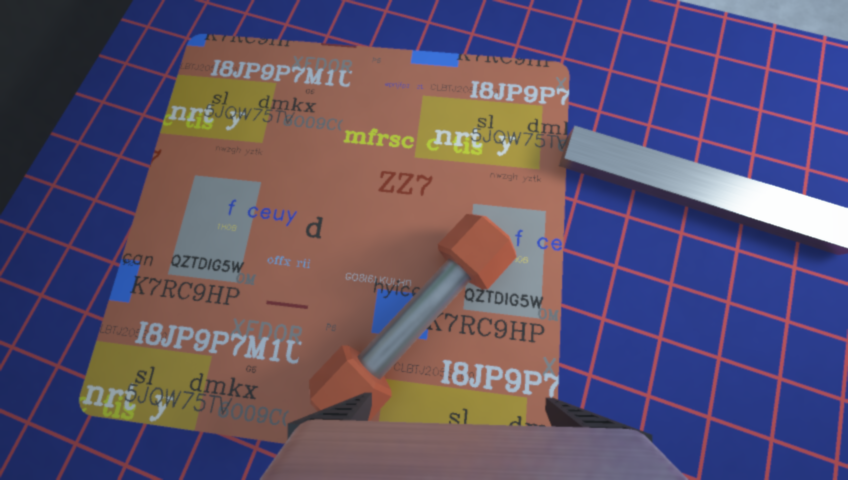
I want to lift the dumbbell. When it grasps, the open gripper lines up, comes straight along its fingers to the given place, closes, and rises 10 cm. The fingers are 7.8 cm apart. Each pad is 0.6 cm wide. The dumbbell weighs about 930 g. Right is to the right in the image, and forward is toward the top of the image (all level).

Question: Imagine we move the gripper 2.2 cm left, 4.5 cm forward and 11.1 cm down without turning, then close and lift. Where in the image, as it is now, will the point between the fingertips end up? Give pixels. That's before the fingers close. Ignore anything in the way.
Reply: (420, 310)

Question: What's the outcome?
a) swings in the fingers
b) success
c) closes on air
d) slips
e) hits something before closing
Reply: d

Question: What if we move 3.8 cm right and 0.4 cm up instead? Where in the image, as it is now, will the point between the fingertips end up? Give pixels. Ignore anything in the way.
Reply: (544, 403)

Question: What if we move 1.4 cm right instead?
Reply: (488, 401)

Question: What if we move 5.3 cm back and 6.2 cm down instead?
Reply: (453, 478)

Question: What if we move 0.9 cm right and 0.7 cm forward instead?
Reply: (477, 383)

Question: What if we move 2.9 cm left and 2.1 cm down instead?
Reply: (398, 392)

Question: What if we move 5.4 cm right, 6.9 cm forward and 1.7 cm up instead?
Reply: (580, 243)

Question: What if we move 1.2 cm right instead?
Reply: (485, 401)

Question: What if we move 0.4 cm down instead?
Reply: (457, 399)
